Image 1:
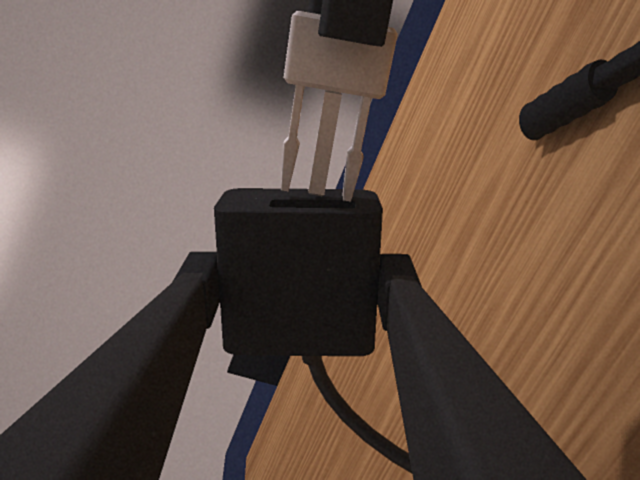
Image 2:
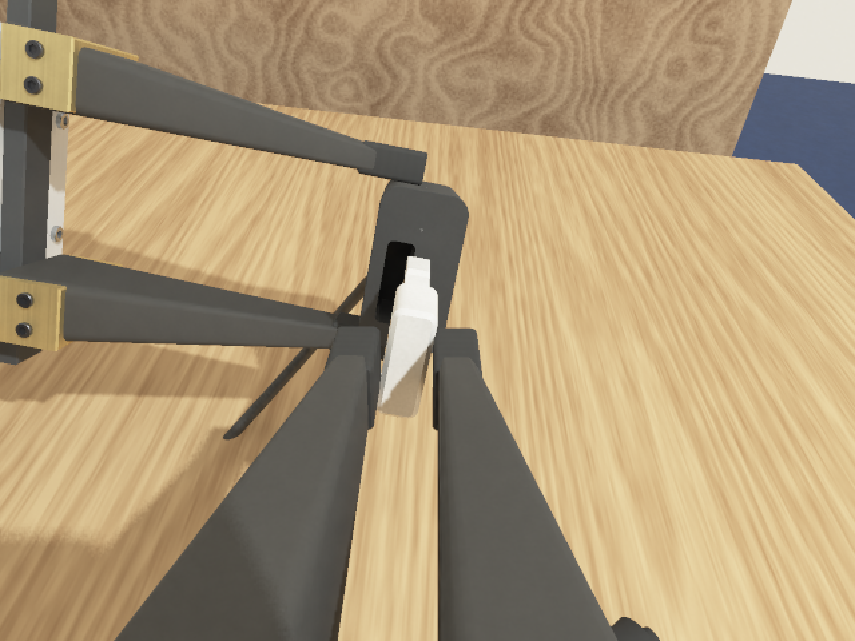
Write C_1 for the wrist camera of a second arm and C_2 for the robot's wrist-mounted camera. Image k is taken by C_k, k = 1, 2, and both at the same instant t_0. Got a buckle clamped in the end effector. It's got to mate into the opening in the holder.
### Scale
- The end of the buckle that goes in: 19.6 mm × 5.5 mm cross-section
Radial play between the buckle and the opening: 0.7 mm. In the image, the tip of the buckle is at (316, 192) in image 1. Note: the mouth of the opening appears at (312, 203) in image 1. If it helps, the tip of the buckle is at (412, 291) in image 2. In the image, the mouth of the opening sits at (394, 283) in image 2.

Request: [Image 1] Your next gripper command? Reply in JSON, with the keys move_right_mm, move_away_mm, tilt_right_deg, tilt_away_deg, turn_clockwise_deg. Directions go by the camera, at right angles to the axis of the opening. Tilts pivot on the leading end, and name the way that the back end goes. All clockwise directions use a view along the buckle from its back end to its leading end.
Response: {"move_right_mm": -0.8, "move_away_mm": -4.6, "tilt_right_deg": -9, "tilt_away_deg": 1, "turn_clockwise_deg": 0}
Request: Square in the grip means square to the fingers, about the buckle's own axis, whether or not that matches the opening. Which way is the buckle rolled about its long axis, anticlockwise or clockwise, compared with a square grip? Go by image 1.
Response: Clockwise
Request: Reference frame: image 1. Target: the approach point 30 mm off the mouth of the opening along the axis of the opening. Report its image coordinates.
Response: (313, 74)
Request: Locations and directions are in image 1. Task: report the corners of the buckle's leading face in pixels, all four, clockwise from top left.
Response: (282, 184), (349, 195), (351, 201), (280, 190)
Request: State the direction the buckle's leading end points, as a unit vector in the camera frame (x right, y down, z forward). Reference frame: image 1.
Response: [-0.16, 0.92, 0.36]
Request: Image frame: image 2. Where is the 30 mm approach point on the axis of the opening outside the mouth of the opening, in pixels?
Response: (392, 314)
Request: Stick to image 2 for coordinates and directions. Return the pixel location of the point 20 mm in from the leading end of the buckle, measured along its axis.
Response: (409, 324)
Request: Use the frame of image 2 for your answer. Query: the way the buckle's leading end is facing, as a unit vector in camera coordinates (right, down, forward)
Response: [0.02, -0.41, 0.91]
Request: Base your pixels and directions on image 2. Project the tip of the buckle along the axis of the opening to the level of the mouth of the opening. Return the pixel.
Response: (412, 289)
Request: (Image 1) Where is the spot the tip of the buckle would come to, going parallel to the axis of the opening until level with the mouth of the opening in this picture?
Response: (316, 198)
